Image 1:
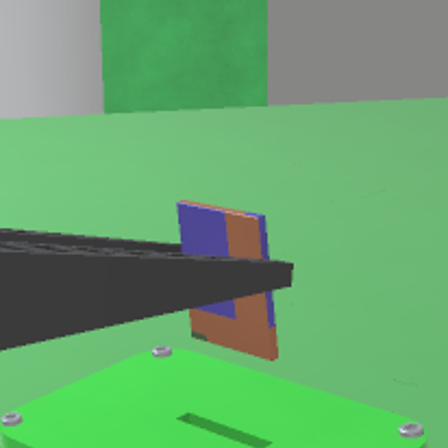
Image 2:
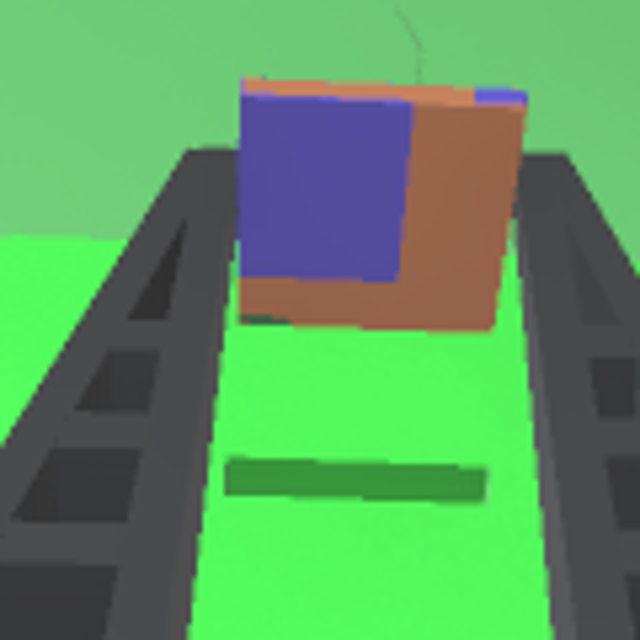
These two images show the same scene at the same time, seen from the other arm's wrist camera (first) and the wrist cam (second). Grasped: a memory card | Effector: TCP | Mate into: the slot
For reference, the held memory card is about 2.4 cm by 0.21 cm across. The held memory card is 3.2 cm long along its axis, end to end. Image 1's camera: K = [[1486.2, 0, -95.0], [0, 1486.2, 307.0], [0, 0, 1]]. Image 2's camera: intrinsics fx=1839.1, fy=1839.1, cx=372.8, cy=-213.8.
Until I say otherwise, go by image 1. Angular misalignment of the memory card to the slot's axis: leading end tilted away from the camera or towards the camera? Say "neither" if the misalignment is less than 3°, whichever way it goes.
neither
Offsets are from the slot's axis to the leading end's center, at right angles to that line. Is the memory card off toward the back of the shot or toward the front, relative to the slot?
Toward the back
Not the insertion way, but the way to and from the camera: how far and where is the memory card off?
4.1 mm too far from the camera
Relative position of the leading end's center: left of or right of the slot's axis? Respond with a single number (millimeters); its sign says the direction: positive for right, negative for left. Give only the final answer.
4.3
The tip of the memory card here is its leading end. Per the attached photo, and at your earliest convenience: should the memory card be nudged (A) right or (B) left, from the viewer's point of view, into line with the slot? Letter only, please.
B
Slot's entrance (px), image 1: x=223, y=430
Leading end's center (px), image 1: x=234, y=347
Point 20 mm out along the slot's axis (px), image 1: x=213, y=346
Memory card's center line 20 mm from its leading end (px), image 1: x=225, y=261
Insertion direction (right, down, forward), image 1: [0.17, 0.93, 0.33]
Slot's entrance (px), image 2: x=357, y=480
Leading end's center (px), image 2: x=365, y=321
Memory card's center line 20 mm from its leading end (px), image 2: x=376, y=184
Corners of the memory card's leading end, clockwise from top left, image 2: x=239, y=306, x=492, y=316, x=493, y=335, x=237, y=325
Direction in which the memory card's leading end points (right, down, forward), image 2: [-0.05, 0.78, 0.62]
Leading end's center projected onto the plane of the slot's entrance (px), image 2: x=357, y=426
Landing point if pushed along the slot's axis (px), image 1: x=241, y=420
